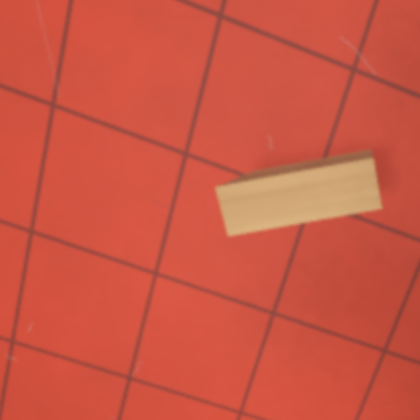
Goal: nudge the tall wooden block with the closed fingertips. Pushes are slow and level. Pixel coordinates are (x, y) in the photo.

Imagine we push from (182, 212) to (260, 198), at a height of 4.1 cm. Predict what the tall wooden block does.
It slides along with almost no turn.
